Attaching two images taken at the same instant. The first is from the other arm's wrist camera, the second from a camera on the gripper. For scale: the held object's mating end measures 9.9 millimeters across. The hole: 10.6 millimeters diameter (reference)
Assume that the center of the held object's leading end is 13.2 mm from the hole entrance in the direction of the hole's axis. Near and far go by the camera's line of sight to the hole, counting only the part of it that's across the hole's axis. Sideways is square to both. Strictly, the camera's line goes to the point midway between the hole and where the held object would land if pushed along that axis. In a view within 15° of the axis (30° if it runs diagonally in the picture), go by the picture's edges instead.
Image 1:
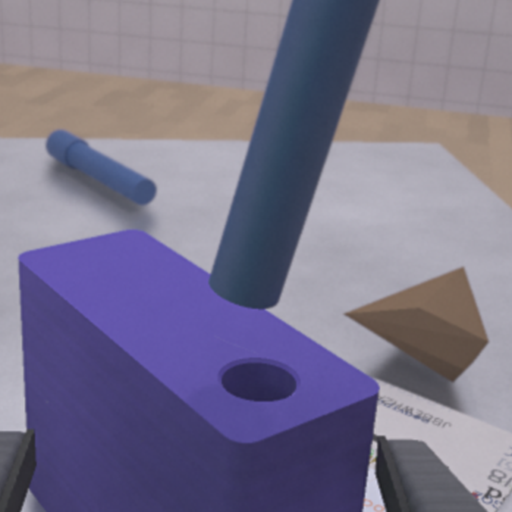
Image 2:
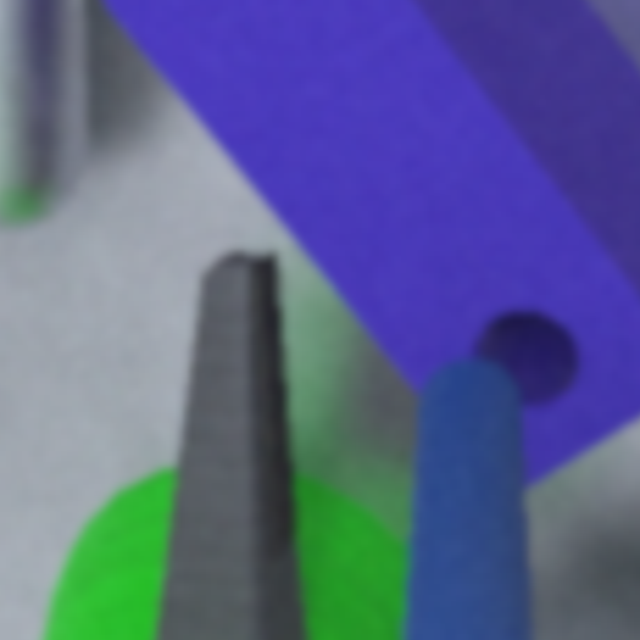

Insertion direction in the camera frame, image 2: [0.21, -0.38, 0.90]
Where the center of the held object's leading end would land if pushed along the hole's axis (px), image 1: [238, 374]
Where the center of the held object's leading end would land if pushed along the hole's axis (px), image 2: [499, 352]
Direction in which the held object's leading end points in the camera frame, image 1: [-0.26, 0.88, 0.40]
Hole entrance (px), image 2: [526, 360]
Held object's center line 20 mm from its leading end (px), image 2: [469, 503]
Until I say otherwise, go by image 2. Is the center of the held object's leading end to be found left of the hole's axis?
Yes
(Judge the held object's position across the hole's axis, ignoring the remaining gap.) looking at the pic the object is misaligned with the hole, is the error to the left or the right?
to the left
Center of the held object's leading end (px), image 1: [243, 290]
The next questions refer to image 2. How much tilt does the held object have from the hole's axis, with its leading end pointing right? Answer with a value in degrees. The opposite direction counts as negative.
-11
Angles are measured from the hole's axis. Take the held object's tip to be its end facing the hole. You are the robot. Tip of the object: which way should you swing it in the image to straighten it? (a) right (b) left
a
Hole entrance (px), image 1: [259, 378]
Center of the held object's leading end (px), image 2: [470, 406]
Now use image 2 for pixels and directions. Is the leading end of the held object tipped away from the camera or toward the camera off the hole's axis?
Away
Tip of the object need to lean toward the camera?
Yes
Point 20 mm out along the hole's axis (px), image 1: [268, 247]
